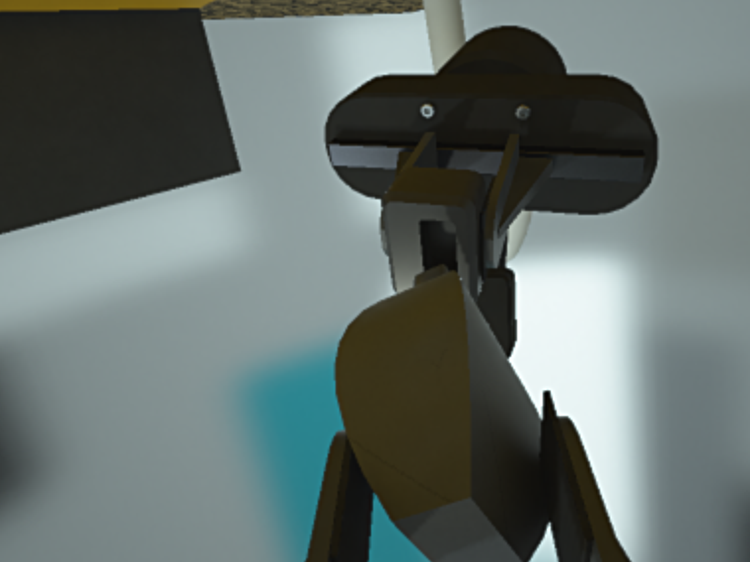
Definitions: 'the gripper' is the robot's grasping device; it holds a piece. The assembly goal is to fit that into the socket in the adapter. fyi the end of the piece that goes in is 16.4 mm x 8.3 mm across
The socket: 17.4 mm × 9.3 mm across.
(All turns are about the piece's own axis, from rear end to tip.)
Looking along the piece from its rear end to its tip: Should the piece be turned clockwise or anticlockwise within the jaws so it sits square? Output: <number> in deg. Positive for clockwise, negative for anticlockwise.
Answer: 23
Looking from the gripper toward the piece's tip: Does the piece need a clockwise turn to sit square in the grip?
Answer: yes
